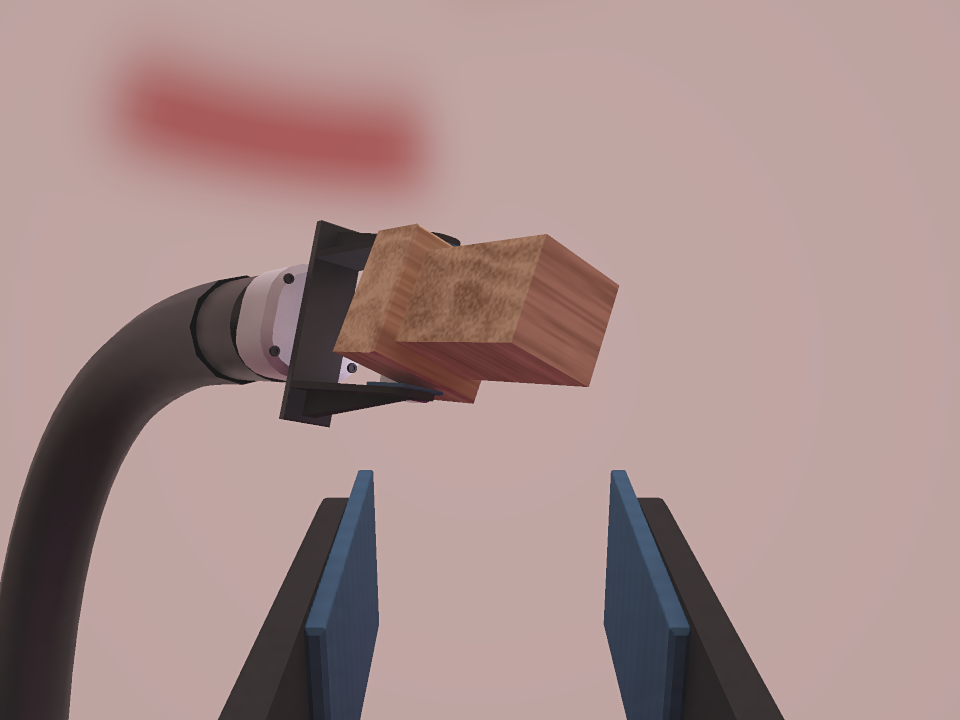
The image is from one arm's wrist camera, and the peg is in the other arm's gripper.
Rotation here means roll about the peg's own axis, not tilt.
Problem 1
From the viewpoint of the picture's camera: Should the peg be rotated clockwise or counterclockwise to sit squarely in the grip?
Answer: counterclockwise

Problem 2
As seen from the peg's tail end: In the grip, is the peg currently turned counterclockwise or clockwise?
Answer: counterclockwise

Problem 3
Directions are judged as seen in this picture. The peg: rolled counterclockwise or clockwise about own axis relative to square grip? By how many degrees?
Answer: 11° clockwise

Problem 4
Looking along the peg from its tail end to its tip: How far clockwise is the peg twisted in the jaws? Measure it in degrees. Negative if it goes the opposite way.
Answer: -11

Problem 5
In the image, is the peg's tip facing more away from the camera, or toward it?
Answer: toward
